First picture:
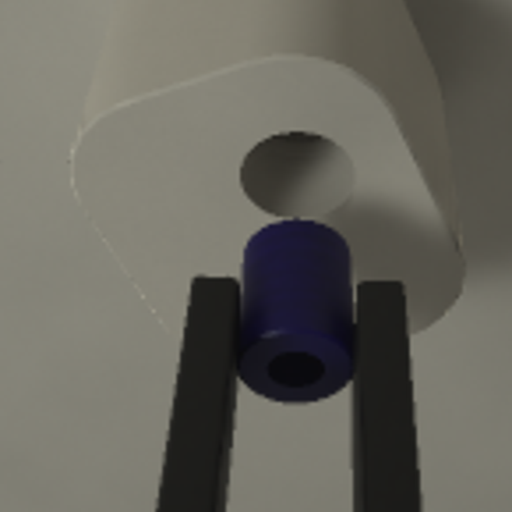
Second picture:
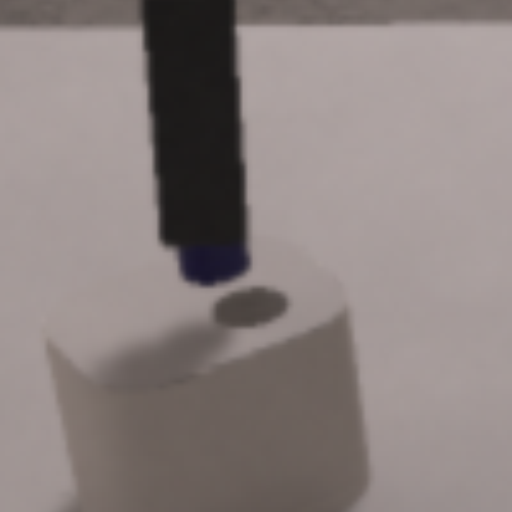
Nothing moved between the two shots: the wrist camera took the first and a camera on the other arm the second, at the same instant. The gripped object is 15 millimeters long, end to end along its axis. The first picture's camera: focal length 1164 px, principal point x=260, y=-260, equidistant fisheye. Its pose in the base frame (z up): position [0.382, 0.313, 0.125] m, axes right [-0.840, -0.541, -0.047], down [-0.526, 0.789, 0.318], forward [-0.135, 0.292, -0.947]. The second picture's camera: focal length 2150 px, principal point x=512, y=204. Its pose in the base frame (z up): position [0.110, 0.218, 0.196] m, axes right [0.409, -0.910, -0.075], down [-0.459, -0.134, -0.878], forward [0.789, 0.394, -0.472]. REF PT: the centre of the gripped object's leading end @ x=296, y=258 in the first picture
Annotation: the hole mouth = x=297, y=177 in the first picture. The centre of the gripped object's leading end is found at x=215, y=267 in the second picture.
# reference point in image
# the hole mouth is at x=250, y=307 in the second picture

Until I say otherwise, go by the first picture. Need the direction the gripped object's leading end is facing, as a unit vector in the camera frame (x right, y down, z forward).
[0.03, -0.32, 0.95]
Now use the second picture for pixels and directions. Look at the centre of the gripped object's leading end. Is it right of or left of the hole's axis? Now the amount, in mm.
left, 4 mm
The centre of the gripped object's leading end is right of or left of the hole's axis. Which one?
left
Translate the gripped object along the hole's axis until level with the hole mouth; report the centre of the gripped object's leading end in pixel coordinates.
x=222, y=312
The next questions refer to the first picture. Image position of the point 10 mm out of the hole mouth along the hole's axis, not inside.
x=295, y=243
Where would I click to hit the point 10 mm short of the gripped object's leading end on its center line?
x=296, y=332
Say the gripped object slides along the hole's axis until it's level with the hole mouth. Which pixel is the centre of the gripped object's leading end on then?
x=298, y=207
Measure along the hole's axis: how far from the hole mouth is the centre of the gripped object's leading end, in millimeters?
8 mm
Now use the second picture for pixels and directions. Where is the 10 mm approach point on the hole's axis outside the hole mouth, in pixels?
x=241, y=249
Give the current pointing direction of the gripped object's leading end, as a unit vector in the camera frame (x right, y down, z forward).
[0.07, 0.87, 0.49]
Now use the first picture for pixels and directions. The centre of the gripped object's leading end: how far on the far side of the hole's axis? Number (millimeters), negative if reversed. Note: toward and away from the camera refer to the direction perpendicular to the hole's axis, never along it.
+4
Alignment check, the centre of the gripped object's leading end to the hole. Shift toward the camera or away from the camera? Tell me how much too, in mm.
toward, 4 mm
